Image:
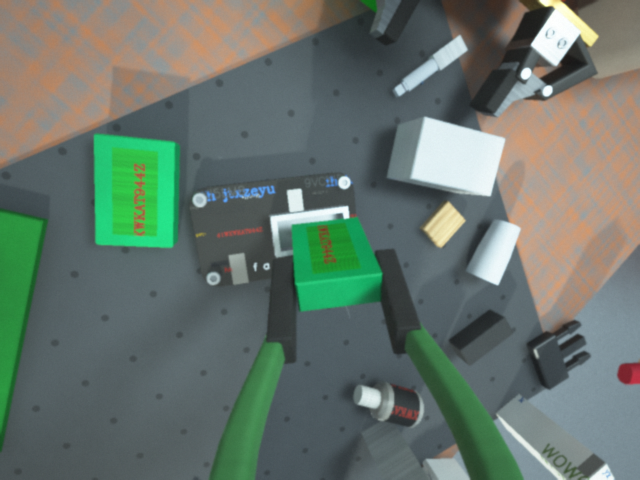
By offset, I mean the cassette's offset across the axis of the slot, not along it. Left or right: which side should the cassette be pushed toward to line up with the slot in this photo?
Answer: left

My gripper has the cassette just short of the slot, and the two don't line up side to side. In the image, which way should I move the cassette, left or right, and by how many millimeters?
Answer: Left, 6 mm

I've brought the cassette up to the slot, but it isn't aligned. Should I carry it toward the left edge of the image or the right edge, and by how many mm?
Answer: The left edge, 6 mm

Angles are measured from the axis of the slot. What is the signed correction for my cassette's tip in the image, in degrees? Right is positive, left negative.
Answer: -6°

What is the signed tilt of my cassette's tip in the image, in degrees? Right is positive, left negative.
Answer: 6°

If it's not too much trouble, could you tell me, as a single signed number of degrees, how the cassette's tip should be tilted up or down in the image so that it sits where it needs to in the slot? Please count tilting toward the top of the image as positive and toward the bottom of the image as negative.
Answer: -19°
